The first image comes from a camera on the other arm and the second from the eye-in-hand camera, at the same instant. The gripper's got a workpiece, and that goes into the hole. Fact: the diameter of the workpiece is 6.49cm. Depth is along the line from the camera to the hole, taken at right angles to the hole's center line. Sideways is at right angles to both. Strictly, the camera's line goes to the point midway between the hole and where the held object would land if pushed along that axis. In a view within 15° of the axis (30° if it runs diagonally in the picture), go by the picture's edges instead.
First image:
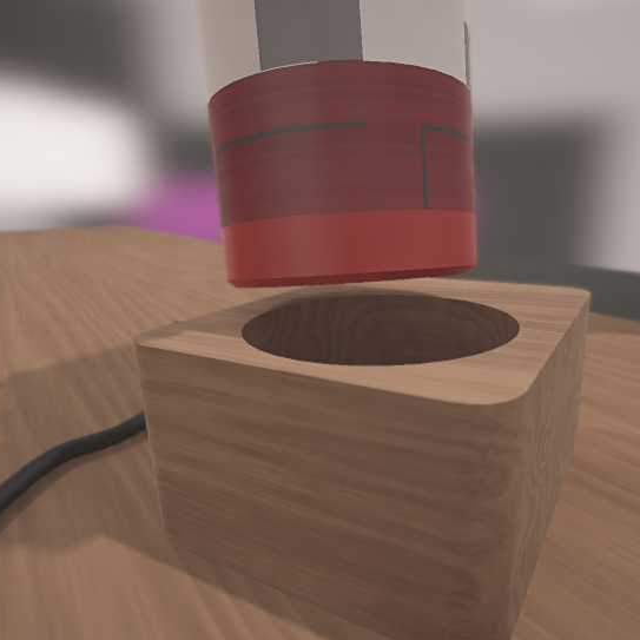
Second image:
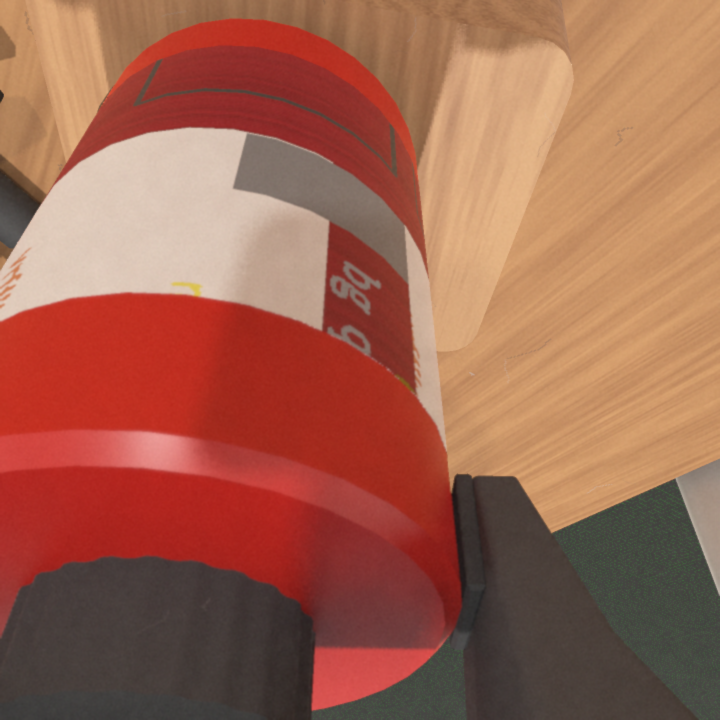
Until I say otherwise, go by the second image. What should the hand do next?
Swing the workpiece's back end 3.8° to the left and 7.3° further from the camera, pivoting on its leading end. Shift the workpiece 3.8 mm to the left and 13.5 mm further from the camera. Then guide it straight in.
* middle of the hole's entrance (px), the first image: (380, 321)
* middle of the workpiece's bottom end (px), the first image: (353, 279)
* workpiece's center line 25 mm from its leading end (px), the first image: (346, 182)
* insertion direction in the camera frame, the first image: [0.02, 0.96, 0.28]
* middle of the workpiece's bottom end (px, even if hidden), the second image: (261, 179)
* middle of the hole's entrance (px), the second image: (237, 194)
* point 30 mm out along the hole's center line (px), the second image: (203, 285)
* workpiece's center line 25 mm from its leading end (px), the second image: (246, 251)
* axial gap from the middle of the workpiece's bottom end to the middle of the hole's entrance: 8.6 mm
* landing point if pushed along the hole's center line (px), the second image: (269, 155)
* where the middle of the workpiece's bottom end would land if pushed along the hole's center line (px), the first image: (354, 310)
